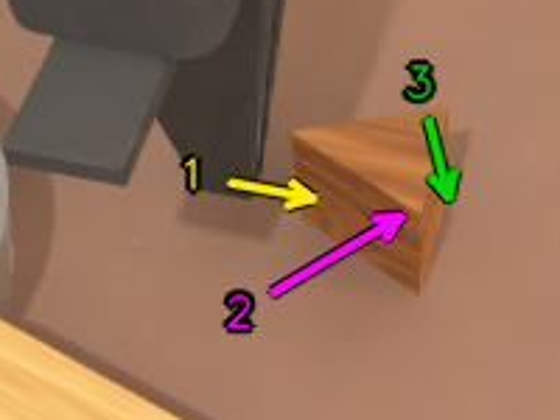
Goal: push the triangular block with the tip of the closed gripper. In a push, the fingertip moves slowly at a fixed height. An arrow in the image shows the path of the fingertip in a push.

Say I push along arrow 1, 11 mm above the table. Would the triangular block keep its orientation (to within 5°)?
Yes
